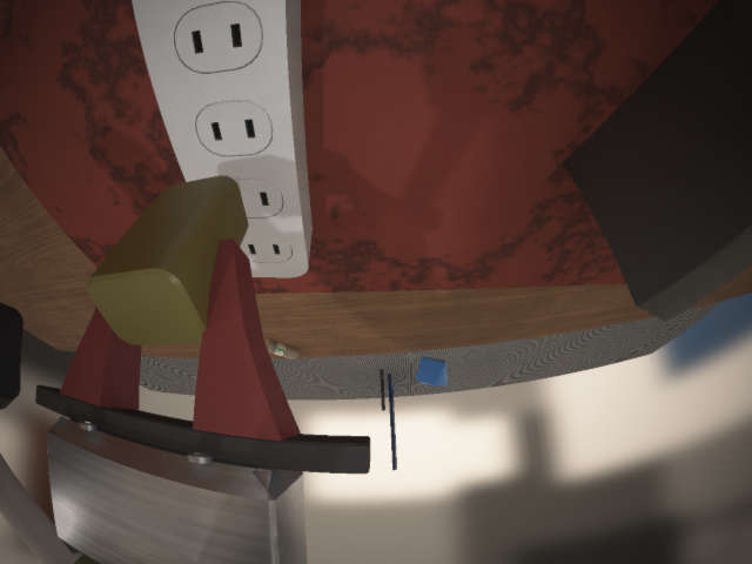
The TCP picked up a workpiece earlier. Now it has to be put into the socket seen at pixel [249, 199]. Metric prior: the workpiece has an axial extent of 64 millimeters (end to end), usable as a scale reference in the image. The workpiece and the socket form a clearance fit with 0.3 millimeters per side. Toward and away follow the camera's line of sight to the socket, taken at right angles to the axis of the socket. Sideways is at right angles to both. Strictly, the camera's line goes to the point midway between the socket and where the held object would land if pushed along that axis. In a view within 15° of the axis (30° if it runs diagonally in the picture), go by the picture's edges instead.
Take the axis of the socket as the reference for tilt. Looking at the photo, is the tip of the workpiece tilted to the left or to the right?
To the right.
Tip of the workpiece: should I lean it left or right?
Left.
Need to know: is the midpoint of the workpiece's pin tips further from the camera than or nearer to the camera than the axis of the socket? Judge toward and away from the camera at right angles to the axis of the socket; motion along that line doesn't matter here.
nearer
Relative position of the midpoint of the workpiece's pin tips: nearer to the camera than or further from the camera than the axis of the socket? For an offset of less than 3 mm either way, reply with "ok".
nearer
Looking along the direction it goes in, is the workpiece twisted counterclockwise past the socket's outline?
Yes.
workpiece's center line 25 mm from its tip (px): [198, 220]
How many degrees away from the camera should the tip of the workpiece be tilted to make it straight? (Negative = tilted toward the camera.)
-16°
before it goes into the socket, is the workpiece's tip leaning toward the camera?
no
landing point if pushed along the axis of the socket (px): [229, 168]
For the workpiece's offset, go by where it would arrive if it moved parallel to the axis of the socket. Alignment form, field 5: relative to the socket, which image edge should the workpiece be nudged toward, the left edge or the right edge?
Right edge
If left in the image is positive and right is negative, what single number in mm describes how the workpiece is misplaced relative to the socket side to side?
+12 mm
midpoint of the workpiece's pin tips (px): [222, 186]
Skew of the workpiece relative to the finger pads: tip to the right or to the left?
left
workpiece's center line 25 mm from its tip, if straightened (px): [202, 238]
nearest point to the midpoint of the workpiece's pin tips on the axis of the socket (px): [244, 216]
